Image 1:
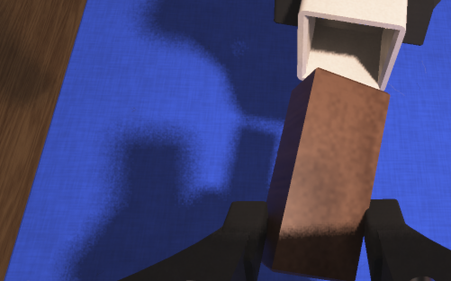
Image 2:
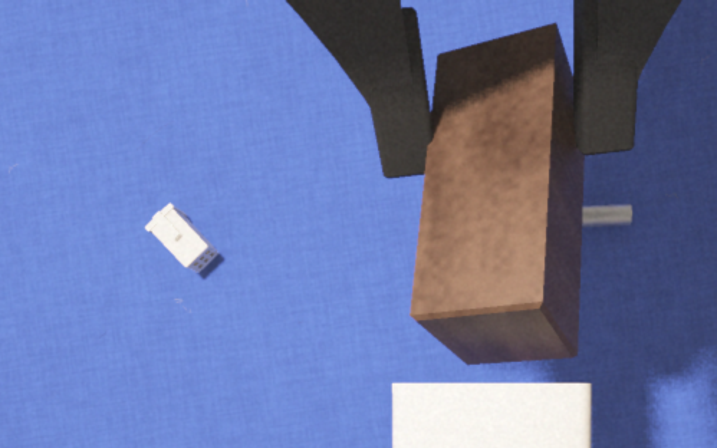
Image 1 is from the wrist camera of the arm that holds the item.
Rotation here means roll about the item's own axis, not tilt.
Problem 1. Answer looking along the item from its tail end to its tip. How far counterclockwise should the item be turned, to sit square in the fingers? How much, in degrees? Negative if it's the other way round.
+21.7
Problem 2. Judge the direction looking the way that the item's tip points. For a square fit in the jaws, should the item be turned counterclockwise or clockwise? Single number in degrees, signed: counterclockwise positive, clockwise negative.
+21.7
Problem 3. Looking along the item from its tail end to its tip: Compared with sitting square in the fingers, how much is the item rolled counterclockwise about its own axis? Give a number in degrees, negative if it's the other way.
-21.7
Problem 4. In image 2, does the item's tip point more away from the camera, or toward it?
Toward
